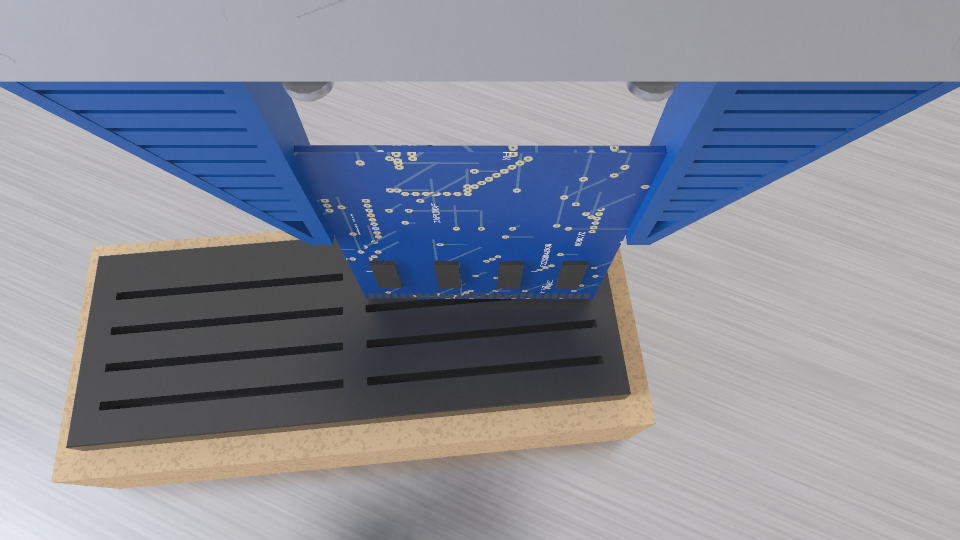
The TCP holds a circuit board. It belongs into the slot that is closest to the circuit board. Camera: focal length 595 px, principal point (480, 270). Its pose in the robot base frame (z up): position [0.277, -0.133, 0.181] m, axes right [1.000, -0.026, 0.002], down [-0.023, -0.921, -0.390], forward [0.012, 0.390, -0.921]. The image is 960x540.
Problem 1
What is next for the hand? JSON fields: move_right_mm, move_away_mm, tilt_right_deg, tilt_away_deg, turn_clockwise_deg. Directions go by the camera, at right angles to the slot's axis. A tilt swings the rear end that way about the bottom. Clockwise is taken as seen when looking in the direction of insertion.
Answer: {"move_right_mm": -0.2, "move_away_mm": -0.1, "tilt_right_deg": 0, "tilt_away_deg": 0, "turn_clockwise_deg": -5}
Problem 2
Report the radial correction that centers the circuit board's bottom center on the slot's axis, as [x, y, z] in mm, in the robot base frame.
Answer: [-0.2, -0.1, 0.0]
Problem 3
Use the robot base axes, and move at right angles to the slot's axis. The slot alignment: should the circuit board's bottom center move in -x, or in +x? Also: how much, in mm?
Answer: -x, 0.2 mm
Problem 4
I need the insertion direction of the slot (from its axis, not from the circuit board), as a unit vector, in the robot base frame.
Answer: [0.00, 0.00, -1.00]
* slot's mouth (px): (478, 298)
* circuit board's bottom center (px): (479, 296)
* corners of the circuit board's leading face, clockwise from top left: (370, 293), (589, 293), (589, 299), (369, 298)
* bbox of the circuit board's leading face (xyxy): [369, 293, 589, 299]
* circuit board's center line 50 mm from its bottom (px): (480, 197)
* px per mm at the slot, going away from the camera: 3.6
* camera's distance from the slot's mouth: 15.3 cm
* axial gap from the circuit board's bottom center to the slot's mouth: 1.8 mm
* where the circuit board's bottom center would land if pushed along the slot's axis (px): (479, 298)
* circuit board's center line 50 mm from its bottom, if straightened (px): (480, 197)
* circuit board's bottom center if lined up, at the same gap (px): (478, 296)
